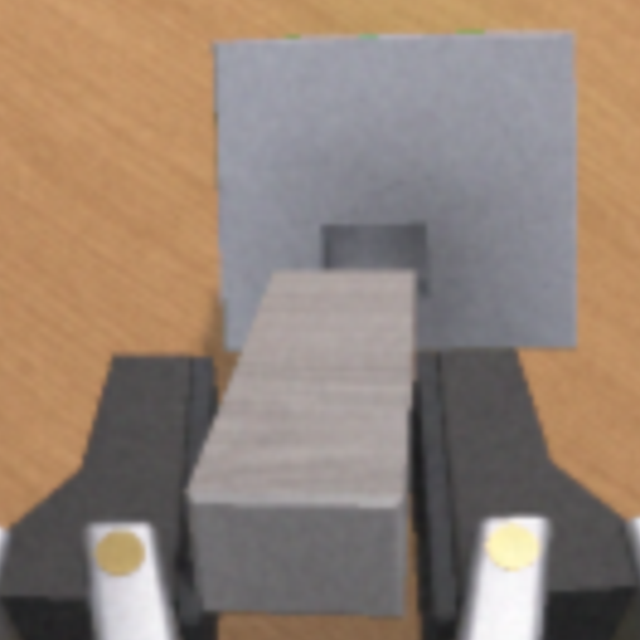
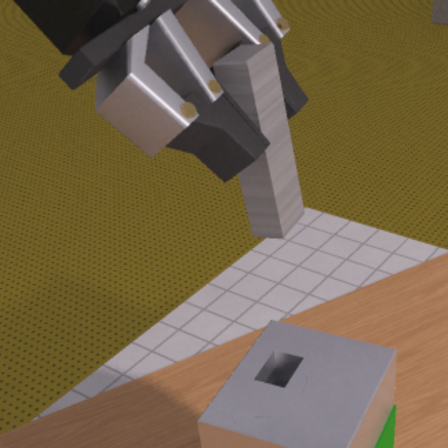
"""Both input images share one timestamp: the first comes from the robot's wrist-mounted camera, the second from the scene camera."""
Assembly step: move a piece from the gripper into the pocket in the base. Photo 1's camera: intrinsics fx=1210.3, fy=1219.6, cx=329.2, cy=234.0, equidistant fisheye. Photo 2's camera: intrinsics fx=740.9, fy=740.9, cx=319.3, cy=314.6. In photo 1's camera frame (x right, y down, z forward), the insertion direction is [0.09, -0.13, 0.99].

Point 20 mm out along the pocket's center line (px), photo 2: [276, 331]
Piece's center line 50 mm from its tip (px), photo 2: [251, 91]
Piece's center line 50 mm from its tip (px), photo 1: [309, 493]
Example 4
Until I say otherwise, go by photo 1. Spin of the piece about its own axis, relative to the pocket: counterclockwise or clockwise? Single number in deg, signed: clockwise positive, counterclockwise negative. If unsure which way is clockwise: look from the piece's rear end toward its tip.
0.9
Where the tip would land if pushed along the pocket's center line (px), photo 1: [373, 241]
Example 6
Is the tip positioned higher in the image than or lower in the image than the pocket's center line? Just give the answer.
Higher
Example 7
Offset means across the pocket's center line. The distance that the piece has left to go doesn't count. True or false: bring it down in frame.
True
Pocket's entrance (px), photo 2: [279, 368]
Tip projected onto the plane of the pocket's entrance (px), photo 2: [287, 370]
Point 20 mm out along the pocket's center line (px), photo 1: [368, 278]
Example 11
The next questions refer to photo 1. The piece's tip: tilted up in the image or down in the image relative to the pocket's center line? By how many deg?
Up, 8.4°
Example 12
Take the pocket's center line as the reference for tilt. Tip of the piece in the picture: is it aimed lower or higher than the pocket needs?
higher
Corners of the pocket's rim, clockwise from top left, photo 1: [320, 225], [427, 223], [428, 296], [323, 298]
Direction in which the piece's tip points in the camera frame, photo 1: [0.08, -0.28, 0.96]
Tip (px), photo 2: [279, 226]
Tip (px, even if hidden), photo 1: [344, 314]
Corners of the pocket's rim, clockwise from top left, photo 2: [274, 350], [304, 357], [284, 388], [253, 379]
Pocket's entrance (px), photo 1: [374, 261]
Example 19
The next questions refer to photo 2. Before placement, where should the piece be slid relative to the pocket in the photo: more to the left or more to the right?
It should be slid more to the left.
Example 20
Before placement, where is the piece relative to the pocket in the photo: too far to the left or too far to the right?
It's too far to the right.
